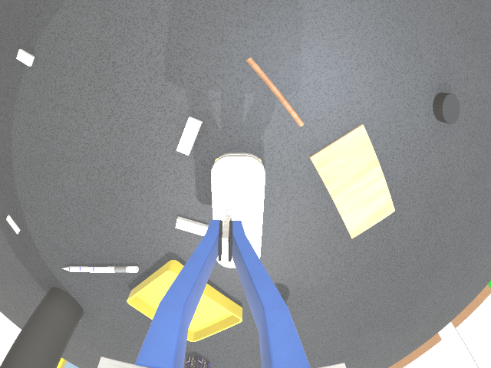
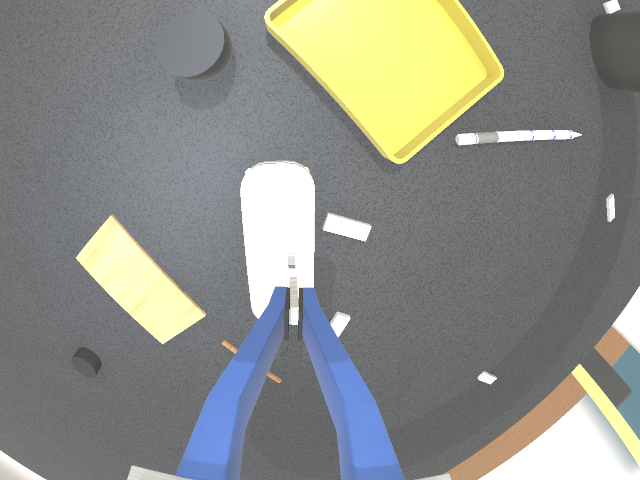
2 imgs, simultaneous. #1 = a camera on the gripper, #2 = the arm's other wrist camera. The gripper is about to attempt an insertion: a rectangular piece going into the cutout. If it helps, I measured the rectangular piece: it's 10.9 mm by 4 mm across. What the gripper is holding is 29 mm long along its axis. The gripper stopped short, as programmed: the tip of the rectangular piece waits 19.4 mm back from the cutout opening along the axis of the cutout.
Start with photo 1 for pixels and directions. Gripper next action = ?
Roll the rectangular piece 3 deg counterclockwise, as seen from its back end. Shift the rectangular piece 1 mm right and 6 mm away from the camera. Then guide it straight in.
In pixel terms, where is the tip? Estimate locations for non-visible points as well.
(227, 221)
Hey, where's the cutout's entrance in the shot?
(229, 215)
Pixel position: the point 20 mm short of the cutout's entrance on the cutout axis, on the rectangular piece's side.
(227, 228)
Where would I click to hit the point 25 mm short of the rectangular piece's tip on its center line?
(225, 240)
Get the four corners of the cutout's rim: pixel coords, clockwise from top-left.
(226, 209), (231, 209), (232, 221), (226, 220)
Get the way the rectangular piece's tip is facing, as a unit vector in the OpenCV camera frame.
[0.01, -0.40, 0.92]
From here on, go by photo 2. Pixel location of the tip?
(293, 284)
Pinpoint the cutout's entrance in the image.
(291, 260)
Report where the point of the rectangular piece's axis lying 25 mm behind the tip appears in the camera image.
(294, 311)
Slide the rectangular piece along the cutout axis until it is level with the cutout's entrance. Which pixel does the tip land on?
(292, 268)
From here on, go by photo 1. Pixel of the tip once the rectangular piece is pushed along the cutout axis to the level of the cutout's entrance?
(228, 209)
